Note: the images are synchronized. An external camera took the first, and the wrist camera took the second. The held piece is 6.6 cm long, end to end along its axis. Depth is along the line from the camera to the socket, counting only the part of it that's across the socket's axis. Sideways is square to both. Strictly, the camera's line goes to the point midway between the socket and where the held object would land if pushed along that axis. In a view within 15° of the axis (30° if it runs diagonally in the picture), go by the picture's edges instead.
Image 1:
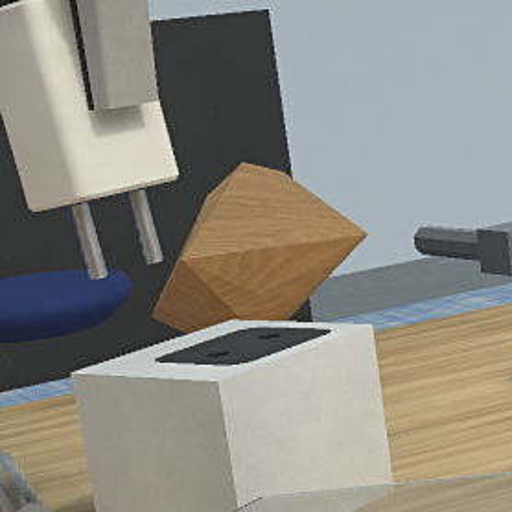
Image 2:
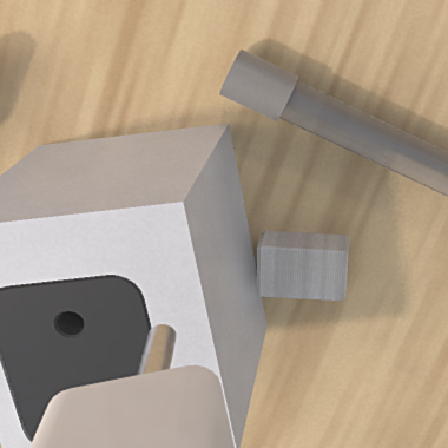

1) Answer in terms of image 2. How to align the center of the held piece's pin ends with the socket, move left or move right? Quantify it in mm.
left, 16.1 mm
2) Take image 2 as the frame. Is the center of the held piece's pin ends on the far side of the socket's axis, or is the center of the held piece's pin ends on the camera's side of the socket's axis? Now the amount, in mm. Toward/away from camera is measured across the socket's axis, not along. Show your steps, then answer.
Image 2: tip at (174, 385), socket at (81, 366)
Image 1: tip at (127, 270), socket at (243, 345)
Let g be the gap along the axis, d the offset away from image 2's camera, and s the offset to the right in image 2
s ≈ 16.1 mm
In image 2 it looks -3.4 mm out along the axis: 0.68 g + 0.73 d - 0.06 s = -3.4
In image 1 it looks 22.0 mm out along the axis: 0.98 g + 0.04 d + 0.19 s = 22.0
Solving: g = 20.2 mm, d = -22.2 mm
So: camera's side, 22.2 mm
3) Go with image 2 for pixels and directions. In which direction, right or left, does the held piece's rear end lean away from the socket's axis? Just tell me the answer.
right
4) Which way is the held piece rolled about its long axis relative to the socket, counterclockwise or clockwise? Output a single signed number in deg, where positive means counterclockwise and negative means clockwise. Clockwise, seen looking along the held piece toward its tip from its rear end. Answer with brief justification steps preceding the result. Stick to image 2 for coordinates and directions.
Across its tip, its midline runs from (161, 387) to (187, 382)
Matched to the socket, that would run from (161, 387) to (187, 382)
So it's rolled about 0°
So: 0
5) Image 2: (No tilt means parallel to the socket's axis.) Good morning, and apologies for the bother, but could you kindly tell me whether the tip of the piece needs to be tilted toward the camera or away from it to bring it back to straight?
Toward
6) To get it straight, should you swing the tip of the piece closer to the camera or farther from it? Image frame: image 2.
closer
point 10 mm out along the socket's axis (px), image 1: (237, 305)
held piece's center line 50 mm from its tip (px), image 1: (70, 67)
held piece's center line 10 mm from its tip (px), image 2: (166, 430)
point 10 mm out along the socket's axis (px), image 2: (59, 403)
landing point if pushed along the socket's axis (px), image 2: (203, 311)
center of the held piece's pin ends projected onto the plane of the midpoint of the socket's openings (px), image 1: (141, 350)
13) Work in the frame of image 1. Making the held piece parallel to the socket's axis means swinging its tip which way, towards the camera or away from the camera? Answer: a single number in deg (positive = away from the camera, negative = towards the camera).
6
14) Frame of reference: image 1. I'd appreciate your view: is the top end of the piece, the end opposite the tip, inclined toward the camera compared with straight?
No
